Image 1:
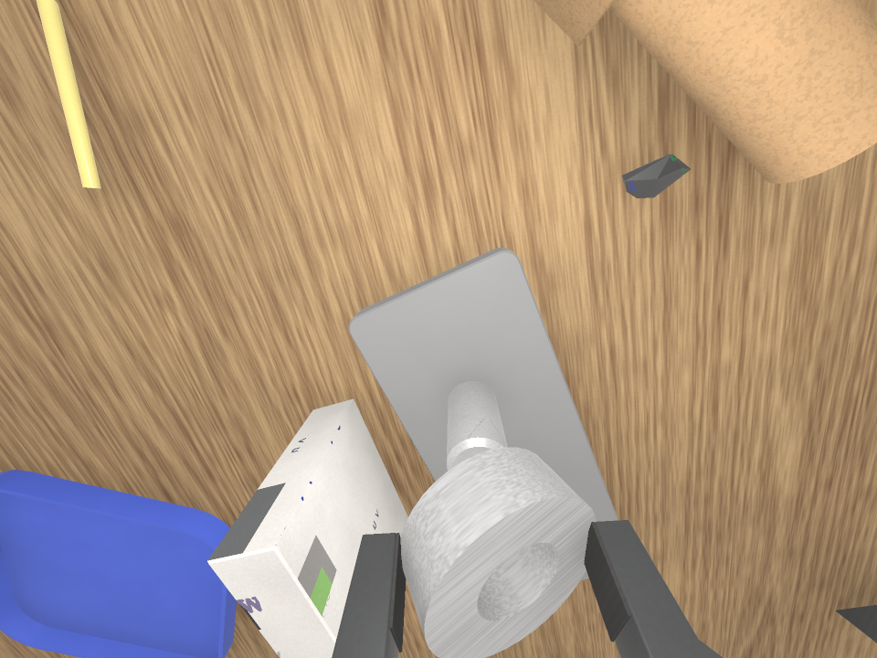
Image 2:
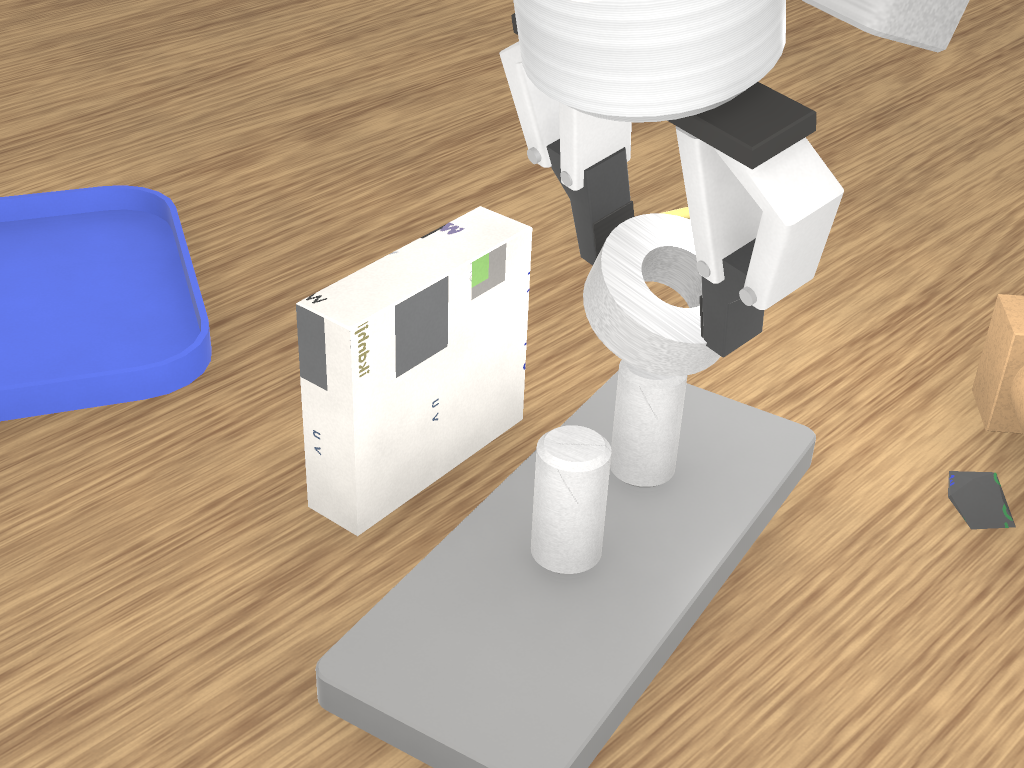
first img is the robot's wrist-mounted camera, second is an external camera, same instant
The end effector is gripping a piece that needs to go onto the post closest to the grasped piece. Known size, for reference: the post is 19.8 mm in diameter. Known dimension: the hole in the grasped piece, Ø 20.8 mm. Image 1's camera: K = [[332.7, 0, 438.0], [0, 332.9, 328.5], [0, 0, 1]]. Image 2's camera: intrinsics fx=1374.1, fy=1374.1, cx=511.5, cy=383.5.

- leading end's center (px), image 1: [481, 519]
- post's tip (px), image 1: [478, 468]
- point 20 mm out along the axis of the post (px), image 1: [485, 527]
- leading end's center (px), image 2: [657, 311]
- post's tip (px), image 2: [653, 364]
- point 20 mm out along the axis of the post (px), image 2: [660, 304]
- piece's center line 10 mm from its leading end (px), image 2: [669, 290]
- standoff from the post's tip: 17.5 mm
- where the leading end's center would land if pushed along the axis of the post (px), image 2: [651, 363]
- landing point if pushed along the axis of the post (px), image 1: [476, 469]
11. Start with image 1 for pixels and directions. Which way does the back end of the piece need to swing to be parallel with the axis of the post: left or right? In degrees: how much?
25° left
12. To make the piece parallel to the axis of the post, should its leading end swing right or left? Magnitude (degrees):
25° right
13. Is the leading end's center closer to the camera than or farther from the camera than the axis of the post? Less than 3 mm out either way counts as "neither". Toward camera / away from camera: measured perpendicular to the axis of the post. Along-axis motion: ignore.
neither
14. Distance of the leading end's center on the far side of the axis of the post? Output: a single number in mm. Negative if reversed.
0.3
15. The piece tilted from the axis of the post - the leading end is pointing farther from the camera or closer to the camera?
closer
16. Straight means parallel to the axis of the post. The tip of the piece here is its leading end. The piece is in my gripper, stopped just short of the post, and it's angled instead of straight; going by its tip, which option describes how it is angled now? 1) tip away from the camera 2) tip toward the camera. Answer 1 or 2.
2
